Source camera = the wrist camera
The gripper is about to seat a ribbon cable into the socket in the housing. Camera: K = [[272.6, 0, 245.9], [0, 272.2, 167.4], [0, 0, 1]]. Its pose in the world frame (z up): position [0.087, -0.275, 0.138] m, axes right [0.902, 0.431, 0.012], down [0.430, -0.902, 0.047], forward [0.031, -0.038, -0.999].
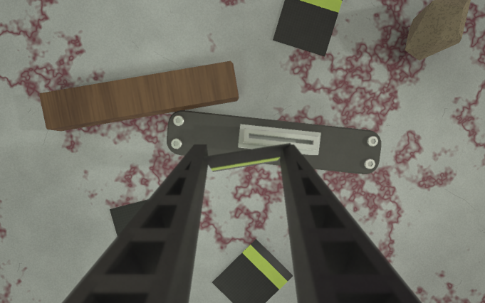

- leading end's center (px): [244, 165]
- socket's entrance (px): [281, 139]
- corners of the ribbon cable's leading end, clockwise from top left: [213, 169], [275, 159], [275, 161], [213, 171]
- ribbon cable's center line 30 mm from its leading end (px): [247, 151]
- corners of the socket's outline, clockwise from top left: [248, 133], [313, 140], [313, 144], [248, 137]
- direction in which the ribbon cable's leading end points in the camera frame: [-0.03, 0.14, 0.99]
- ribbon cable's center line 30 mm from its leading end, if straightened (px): [245, 169]
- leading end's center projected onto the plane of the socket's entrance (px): [244, 165]
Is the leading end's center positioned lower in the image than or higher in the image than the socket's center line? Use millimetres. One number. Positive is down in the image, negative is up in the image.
11.5
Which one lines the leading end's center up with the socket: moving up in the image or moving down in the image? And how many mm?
up, 11.5 mm
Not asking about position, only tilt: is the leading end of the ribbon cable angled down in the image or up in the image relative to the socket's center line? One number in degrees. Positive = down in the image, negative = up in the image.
11
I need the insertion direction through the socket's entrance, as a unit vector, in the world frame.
[0.00, 0.00, -1.00]
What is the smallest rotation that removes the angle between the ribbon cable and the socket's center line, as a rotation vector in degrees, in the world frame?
[10, 3, 0]
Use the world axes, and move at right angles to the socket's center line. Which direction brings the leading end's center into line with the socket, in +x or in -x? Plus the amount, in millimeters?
+x, 9.3 mm
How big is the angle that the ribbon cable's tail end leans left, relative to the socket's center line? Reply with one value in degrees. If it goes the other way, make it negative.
-1
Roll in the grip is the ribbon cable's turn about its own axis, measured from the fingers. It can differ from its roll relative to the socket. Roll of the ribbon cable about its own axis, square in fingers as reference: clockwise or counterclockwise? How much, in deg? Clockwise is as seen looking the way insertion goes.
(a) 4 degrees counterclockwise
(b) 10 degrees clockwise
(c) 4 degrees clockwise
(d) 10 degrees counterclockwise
d
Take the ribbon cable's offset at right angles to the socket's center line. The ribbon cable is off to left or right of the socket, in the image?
Left
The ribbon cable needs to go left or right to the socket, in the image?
Right
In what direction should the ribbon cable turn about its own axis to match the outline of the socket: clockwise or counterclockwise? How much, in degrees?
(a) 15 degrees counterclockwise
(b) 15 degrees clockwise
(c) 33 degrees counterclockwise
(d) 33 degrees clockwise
b
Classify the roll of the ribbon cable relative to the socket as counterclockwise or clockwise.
counterclockwise
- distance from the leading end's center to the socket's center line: 19.5 mm
